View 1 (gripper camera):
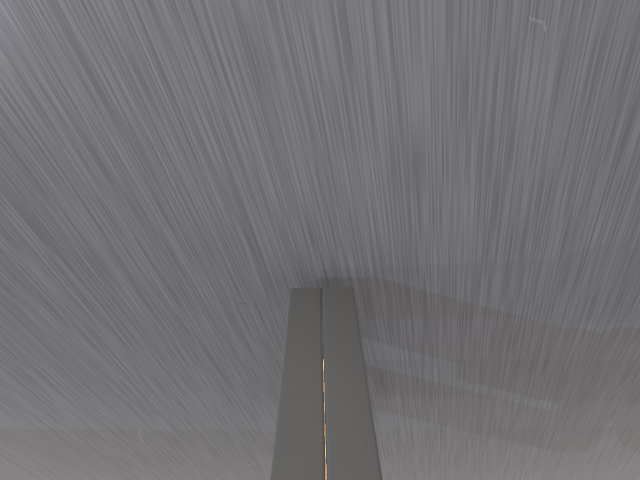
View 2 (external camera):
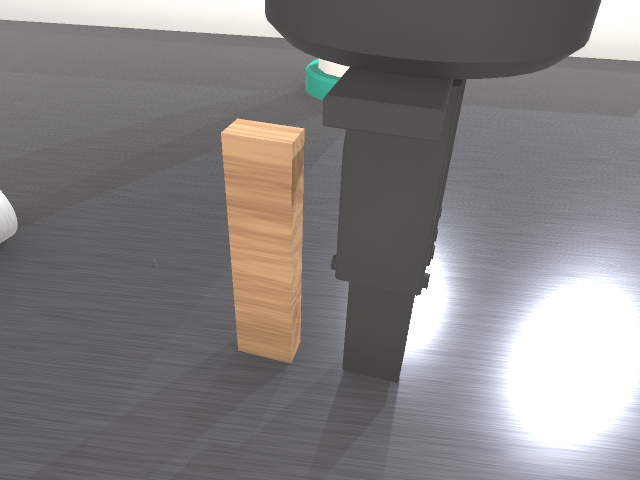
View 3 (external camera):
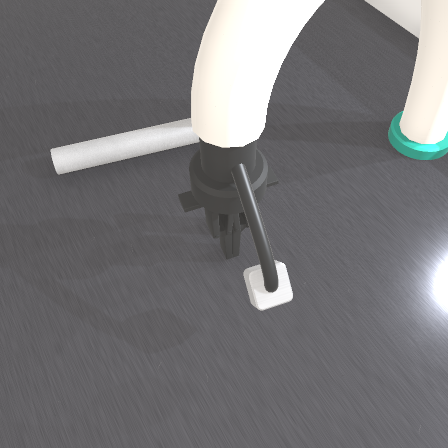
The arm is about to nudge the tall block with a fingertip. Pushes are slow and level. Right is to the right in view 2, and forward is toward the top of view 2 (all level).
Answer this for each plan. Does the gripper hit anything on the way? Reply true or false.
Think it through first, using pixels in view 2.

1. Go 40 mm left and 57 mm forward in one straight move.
Path of the gripper's tip: (374, 360) to (280, 267)
Height above the table: 6 mm to 6 mm
After 24 mm, a finger hits the tall block at (302, 203).
Answer: true
